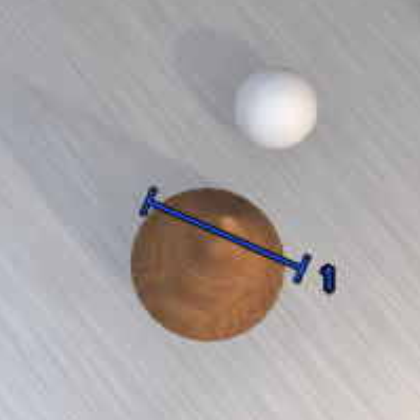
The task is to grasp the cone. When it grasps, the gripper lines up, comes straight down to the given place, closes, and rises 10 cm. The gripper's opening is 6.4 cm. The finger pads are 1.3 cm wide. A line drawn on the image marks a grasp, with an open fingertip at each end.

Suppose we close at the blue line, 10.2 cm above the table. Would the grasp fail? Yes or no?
No
